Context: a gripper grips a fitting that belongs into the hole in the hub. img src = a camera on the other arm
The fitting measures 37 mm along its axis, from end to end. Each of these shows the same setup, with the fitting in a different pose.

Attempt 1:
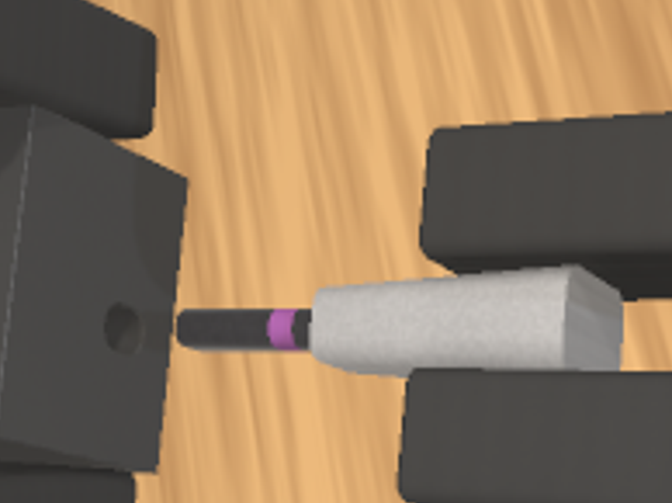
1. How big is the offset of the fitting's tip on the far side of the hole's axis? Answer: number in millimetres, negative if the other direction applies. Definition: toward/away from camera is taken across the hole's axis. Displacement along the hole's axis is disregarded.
0
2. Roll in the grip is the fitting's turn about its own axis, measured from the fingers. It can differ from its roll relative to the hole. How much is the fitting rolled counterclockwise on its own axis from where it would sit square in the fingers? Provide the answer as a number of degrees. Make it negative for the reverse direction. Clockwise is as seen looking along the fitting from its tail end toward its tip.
0
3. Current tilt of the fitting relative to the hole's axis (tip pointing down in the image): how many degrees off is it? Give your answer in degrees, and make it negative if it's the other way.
0
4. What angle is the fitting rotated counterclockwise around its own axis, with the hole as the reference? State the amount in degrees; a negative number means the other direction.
0
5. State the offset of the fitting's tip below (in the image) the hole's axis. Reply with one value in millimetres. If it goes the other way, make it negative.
0
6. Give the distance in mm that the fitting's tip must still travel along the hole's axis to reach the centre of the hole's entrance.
7 mm

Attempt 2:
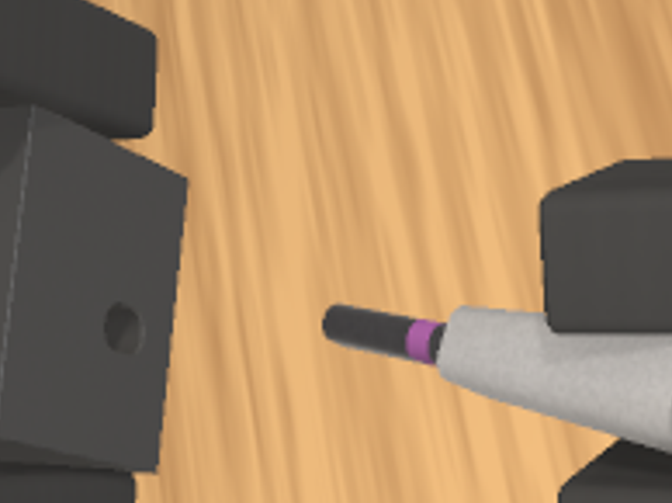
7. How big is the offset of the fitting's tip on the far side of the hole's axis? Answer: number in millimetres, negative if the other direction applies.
6
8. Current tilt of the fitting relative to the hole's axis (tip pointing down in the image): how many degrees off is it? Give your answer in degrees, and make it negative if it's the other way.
-9
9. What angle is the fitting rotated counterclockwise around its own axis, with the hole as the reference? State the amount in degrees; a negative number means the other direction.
-4
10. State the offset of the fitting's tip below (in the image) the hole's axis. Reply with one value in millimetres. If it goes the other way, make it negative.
0
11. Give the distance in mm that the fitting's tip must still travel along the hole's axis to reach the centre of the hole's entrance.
19 mm
